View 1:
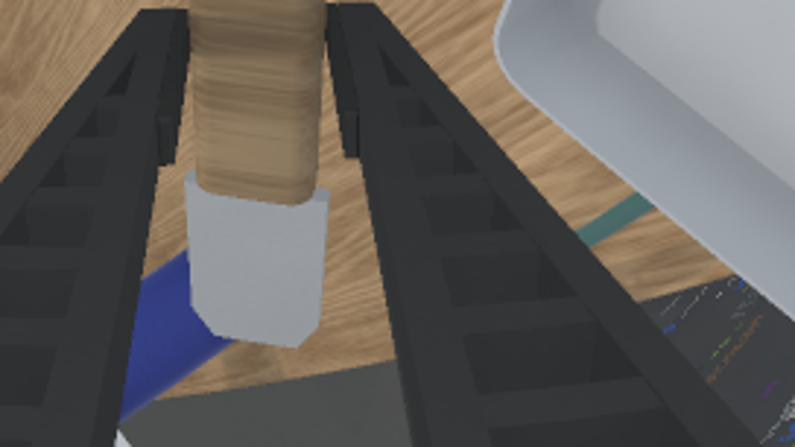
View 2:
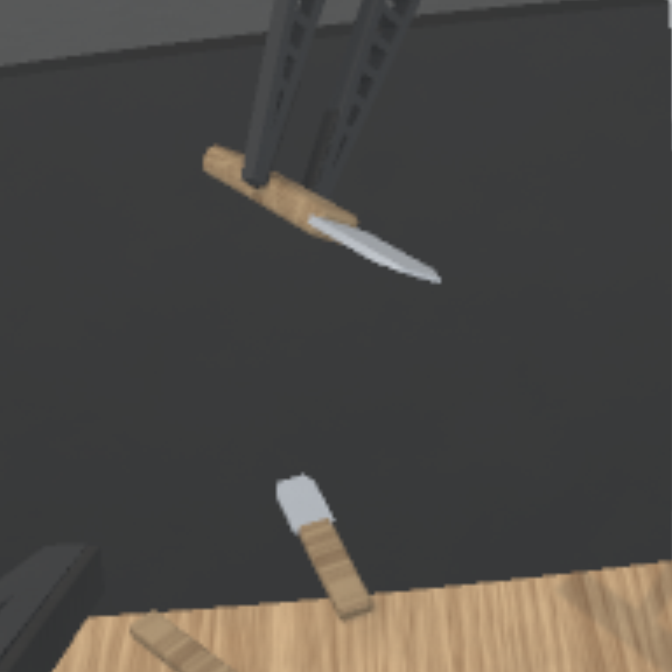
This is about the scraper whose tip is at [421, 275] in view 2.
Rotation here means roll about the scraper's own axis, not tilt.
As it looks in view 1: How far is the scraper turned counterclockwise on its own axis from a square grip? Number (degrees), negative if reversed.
-12
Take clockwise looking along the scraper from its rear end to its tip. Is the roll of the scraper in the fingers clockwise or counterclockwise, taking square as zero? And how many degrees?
12° clockwise
